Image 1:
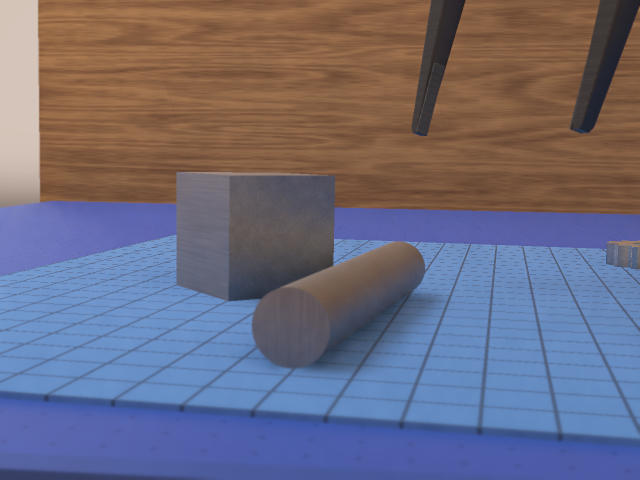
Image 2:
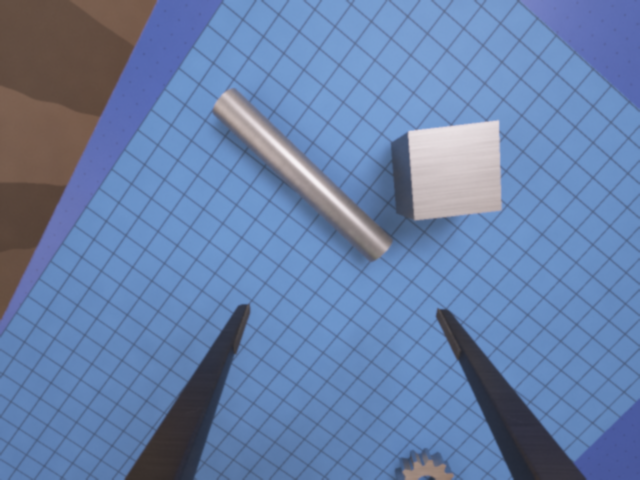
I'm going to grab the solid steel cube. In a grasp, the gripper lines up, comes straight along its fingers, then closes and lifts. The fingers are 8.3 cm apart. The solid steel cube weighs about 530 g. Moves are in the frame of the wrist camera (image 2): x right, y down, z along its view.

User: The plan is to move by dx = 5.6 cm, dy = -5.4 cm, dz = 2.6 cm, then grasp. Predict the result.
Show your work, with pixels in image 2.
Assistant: Open fingertips: (366, 195) and (525, 199)
Their height above the table: 2.1 cm
Way in: clear.
The fingers overlap it by 2.1 cm from their tips.
Width at the pads: 4.1 cm
Once gripped, the pads press on it about 5° from head-on.
Weight: about 530 g
Center of mass: (440, 173)
The pads can hold that.
Answer: It's held firmly, and lifts cleanly.

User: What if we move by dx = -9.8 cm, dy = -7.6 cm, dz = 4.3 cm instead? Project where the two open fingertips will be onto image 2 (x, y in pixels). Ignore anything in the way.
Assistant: (96, 160) and (239, 163)

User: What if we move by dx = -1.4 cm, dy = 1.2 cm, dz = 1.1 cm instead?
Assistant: (226, 327) and (399, 331)

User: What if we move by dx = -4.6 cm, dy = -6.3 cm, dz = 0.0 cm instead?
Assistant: (147, 168) and (333, 171)

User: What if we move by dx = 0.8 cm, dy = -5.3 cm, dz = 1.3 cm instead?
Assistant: (271, 193) and (442, 197)
